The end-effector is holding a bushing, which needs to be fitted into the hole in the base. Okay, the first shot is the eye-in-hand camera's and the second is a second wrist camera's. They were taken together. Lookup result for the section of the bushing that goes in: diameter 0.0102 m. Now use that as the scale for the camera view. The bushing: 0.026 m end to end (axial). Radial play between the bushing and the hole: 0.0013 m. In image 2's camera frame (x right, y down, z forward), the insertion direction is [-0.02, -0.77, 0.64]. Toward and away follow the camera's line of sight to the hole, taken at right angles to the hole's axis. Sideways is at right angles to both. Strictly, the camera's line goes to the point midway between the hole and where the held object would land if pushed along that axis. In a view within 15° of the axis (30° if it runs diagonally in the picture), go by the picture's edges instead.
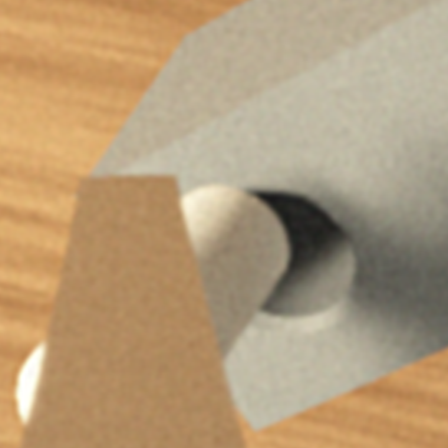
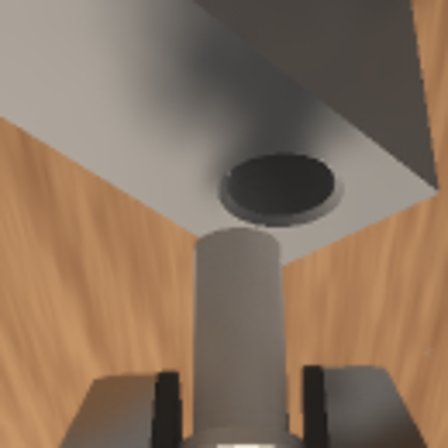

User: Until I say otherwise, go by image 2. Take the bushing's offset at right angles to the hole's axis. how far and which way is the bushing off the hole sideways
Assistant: 5 mm left

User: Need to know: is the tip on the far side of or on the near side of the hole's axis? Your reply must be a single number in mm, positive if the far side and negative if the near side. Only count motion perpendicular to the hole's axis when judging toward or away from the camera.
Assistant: 3

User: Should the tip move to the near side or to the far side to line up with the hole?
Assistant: near side

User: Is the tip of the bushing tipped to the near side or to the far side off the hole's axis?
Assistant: near side

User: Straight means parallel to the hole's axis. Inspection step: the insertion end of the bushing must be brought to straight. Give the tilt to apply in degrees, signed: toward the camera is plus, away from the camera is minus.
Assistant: -4°
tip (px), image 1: (229,240)
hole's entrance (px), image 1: (277,261)
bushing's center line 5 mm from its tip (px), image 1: (207,271)
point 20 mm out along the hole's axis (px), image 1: (208,395)
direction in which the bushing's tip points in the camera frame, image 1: [0.39, -0.52, 0.76]
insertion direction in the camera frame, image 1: [0.32, -0.53, 0.78]
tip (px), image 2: (237,249)
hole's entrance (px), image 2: (281,192)
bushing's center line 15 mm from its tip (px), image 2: (240,370)
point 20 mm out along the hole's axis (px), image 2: (288,343)
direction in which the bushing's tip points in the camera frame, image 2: [-0.02, -0.81, 0.58]
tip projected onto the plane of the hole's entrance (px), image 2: (236,206)
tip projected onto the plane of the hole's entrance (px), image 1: (250,203)
